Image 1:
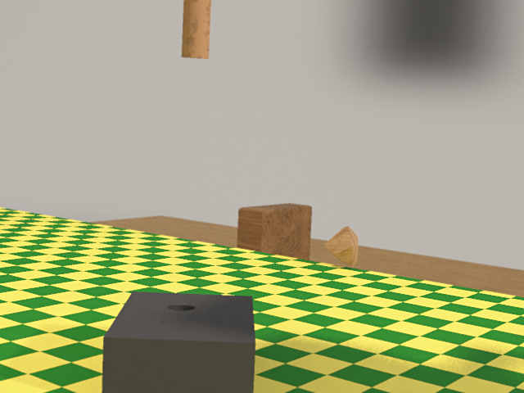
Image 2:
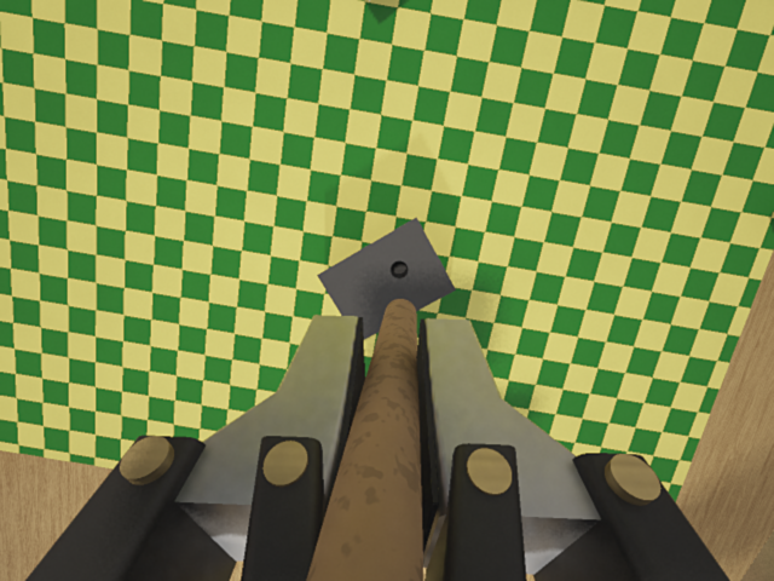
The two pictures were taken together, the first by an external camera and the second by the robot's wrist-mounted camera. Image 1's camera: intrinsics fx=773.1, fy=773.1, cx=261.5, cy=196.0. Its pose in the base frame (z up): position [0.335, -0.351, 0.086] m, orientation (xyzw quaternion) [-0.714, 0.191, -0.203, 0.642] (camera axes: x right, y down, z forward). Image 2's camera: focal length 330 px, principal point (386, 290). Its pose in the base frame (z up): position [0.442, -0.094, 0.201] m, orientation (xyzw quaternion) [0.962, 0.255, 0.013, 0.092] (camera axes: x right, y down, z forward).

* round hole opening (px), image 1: (181, 307)
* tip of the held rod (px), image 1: (195, 58)
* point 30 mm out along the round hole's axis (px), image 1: (184, 222)
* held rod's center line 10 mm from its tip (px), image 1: (196, 27)
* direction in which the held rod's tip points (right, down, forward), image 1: [-0.06, 0.99, 0.16]
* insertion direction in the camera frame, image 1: [-0.05, 0.99, 0.09]
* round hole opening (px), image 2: (399, 269)
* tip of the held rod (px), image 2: (400, 314)
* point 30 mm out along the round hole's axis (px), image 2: (400, 277)
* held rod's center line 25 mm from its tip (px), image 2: (396, 347)
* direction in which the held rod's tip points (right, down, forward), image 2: [0.08, -0.22, 0.97]
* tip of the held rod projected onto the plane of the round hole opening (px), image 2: (397, 274)
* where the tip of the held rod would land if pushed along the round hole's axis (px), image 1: (185, 308)
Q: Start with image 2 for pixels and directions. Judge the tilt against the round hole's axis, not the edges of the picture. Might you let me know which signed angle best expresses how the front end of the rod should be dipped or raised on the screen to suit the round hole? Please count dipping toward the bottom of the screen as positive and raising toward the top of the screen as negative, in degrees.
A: +2°
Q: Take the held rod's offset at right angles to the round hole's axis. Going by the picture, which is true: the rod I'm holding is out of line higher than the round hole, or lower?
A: lower
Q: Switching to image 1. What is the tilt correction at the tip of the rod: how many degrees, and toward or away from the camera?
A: 4° toward the camera
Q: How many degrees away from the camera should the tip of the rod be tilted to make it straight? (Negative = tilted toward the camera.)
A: -4°
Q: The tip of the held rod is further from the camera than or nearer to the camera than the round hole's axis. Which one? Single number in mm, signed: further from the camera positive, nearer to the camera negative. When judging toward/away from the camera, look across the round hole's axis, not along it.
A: -2.1
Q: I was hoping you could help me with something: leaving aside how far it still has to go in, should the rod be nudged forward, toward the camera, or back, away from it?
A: back
